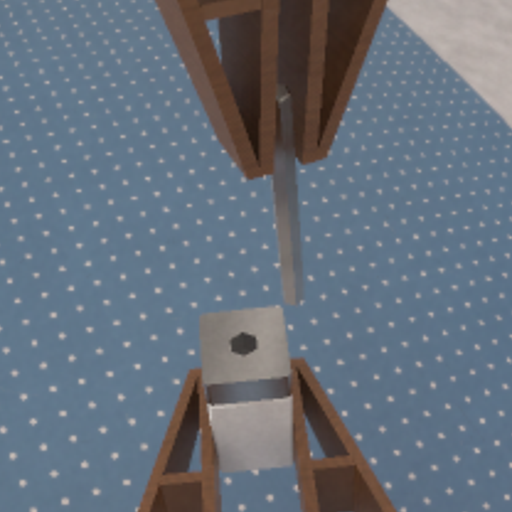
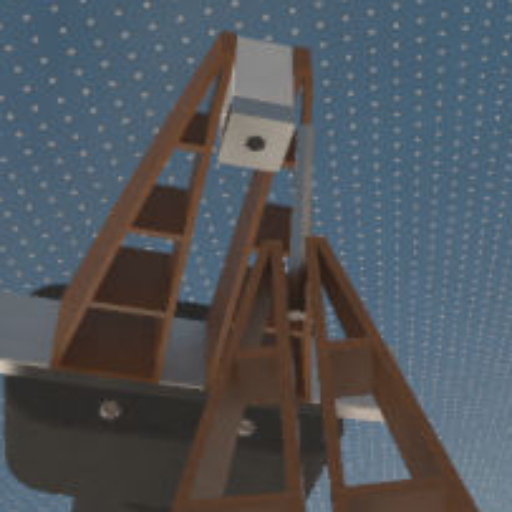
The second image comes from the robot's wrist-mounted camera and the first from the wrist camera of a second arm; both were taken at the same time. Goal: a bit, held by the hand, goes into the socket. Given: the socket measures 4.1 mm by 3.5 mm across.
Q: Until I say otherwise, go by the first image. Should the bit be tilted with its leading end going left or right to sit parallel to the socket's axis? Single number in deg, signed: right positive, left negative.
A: -2
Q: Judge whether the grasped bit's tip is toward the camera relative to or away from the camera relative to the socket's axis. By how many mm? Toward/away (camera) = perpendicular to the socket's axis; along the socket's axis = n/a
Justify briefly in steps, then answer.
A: The first image: leading end at [293, 297], socket at [243, 344]
The second image: leading end at [305, 129], socket at [255, 143]
Let g be the gap along the axis, d the offset away from the first image's camera, and s the offset to the right in the first image
s ≈ 7.1 mm
In the first image it looks 5.6 mm out along the axis: 0.62 g + 0.78 d - 0.04 s = 5.6
In the second image it looks -2.6 mm out along the axis: 0.67 g - 0.72 d + 0.19 s = -2.6
Solving: g = 1.2 mm, d = 6.6 mm
Answer: 6.6 mm away
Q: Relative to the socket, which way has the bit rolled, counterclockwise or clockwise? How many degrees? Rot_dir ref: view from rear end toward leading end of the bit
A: Hard to tell from this view: probably between 8 degrees clockwise and 24 degrees counterclockwise. A closer look or another angle would help.
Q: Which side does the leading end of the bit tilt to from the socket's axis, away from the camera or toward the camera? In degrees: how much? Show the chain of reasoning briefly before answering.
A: If it were straight, the bit would be seen about 41° from end-on
It's seen about 34° from end-on
Its rear end leans 41 - 34 = 7° toward the camera, so its leading end points away from the camera
Answer: 7 degrees away
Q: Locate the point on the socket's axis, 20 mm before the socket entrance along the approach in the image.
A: [231, 236]
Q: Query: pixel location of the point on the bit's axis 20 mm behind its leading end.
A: [285, 201]
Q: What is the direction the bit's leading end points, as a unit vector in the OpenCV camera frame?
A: [0.10, 0.44, 0.89]
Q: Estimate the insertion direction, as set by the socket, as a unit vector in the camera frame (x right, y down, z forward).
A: [0.07, 0.55, 0.83]
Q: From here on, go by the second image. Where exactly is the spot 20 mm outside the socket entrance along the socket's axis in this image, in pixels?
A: [254, 226]
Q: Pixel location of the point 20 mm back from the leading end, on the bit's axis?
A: [300, 221]
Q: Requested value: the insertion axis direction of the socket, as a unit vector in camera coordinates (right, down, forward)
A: [-0.04, -0.77, 0.63]
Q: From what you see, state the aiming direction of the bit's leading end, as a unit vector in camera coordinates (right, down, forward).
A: [0.03, -0.84, 0.55]
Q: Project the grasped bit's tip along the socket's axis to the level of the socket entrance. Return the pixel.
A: [305, 125]
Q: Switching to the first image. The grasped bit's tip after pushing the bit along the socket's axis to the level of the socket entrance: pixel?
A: [293, 302]
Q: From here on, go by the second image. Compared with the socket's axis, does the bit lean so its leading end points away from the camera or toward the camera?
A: toward
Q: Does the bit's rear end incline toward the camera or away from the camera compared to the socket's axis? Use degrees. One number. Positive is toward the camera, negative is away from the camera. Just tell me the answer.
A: -6
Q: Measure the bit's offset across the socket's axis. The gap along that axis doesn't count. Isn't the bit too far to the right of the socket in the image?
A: Yes
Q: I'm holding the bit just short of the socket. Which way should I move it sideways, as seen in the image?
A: Left.
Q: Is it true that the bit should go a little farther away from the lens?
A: Yes
